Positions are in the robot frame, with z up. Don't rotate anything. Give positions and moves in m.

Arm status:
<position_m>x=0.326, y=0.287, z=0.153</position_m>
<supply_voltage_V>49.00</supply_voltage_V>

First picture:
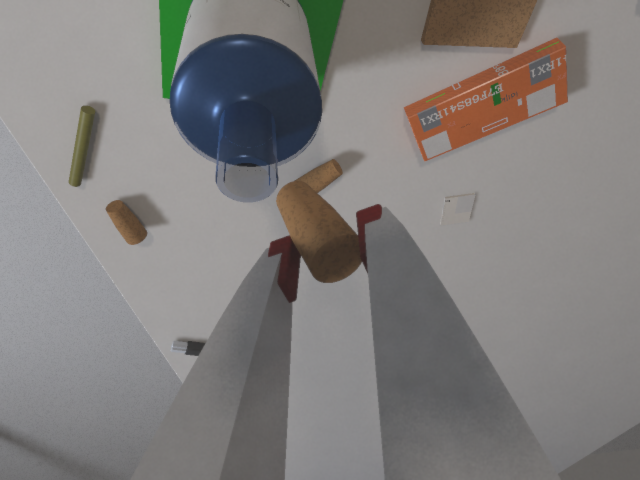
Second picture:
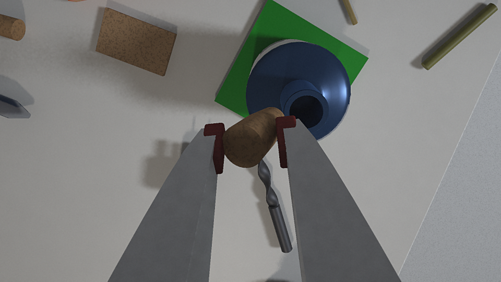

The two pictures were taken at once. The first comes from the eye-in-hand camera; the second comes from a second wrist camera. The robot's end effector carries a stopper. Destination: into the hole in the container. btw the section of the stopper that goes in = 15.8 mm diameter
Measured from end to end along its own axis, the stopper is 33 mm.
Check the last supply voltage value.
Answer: 49.00 V
